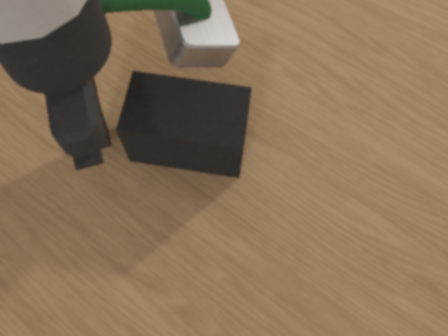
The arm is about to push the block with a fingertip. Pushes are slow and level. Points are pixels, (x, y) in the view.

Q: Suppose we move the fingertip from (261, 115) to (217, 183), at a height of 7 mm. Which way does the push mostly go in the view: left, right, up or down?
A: down

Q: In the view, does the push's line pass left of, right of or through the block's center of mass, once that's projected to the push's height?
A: Right of it

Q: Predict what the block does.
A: It slides, and turns clockwise by about 45° (seen from above).
